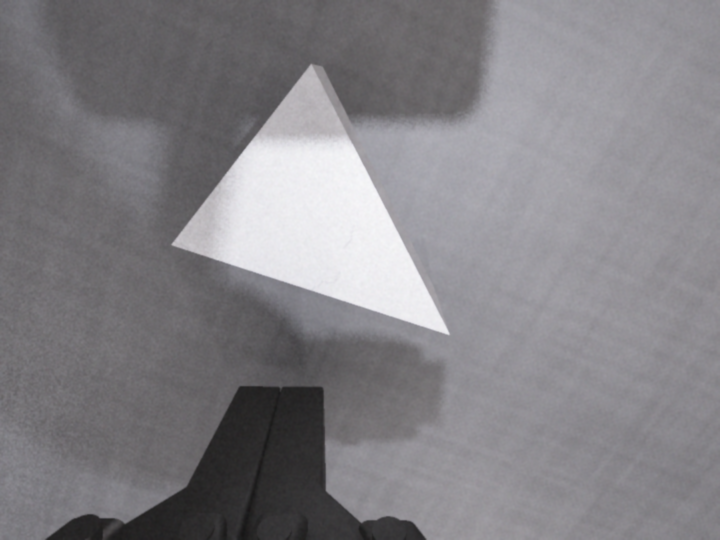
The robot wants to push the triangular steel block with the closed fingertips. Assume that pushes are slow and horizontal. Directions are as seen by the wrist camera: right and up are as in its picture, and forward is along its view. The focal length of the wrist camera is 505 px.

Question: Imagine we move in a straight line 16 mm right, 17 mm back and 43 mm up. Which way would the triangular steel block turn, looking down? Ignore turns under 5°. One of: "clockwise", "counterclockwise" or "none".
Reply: counterclockwise

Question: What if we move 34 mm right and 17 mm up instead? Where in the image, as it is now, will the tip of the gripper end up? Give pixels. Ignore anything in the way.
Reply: (446, 349)

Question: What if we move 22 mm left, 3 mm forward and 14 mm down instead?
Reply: (184, 489)
